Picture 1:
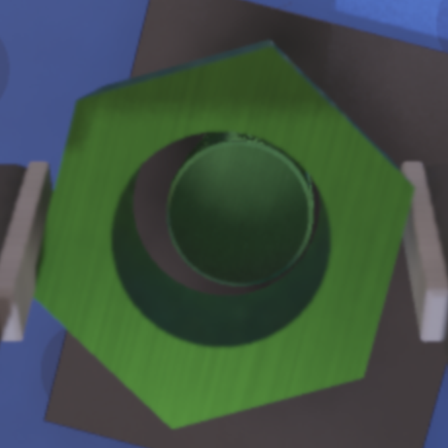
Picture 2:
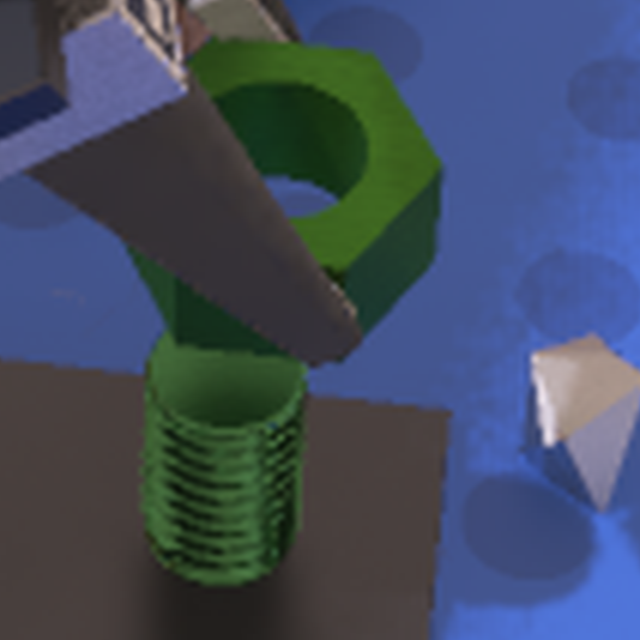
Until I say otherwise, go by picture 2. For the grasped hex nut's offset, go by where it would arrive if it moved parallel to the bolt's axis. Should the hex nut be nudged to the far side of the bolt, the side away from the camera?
No

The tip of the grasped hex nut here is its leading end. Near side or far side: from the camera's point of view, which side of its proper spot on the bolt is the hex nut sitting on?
Far side

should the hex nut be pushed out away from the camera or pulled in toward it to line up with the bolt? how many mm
pulled in toward the camera, 1.4 mm

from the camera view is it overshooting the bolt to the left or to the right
to the right

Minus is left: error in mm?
6.1 mm

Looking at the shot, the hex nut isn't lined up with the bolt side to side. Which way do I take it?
Left

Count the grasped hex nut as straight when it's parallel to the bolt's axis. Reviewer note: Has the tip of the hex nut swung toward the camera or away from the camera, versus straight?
The tip has swung 2° away from the camera.

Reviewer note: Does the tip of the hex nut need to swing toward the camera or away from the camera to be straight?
The tip needs to swing 2° toward the camera.

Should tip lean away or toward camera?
toward
